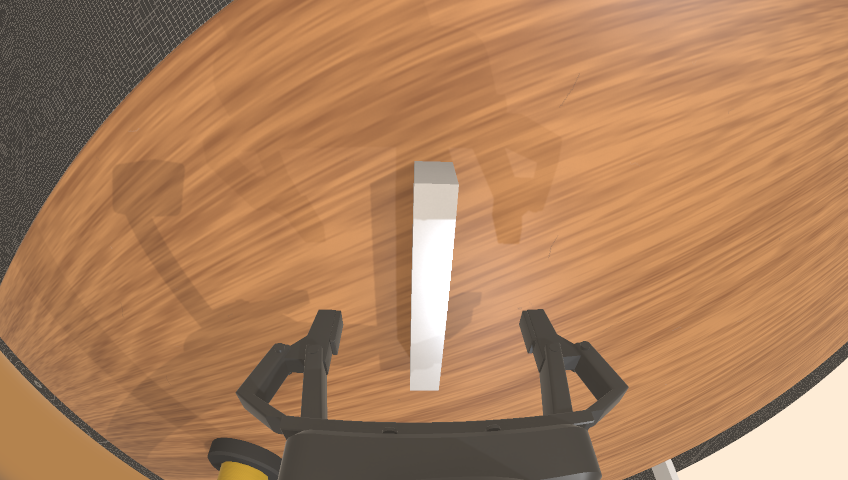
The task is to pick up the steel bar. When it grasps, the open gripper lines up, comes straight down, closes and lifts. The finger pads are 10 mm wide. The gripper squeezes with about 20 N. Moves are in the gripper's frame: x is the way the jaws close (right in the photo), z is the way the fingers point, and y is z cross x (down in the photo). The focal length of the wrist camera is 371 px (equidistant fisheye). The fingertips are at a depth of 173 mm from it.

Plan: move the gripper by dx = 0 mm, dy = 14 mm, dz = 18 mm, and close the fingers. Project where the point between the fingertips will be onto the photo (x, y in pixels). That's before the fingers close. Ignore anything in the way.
(430, 313)

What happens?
It's held firmly, and lifts cleanly.
